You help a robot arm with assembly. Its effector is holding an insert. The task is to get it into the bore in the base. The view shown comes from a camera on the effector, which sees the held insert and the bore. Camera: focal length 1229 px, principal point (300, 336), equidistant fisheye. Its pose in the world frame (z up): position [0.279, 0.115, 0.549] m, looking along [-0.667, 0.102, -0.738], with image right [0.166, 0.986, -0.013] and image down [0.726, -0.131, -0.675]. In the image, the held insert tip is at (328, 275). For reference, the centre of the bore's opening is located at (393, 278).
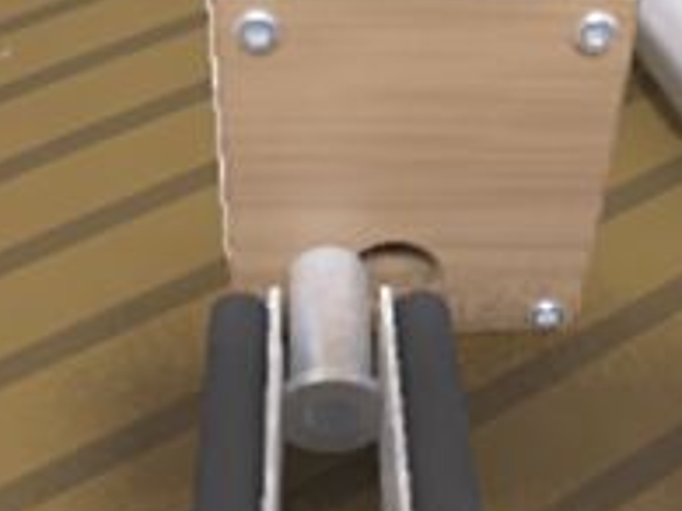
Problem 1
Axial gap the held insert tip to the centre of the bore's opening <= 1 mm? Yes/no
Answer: Yes
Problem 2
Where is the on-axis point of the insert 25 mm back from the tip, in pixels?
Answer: (331, 413)
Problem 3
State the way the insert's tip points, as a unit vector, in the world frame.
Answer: [-0.99, 0.16, 0.00]
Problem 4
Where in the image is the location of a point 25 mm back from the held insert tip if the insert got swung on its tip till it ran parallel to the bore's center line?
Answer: (331, 413)
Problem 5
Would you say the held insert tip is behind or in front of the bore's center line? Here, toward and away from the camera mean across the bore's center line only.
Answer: In front
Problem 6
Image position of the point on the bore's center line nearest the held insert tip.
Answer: (393, 279)
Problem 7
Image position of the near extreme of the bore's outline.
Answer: (392, 246)
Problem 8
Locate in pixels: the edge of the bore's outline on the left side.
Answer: (349, 280)
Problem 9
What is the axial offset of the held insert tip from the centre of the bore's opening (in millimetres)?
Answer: 0.2 mm
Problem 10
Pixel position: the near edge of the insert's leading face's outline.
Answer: (326, 247)
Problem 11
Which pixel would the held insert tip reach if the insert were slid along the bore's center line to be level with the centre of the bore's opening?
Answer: (328, 274)
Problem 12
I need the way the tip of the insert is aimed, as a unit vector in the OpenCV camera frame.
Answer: [0.00, -0.74, 0.67]
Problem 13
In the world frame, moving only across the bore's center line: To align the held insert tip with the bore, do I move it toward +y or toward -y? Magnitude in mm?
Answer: +y, 9.2 mm
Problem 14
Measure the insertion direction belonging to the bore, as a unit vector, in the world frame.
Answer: [-0.99, 0.16, 0.00]
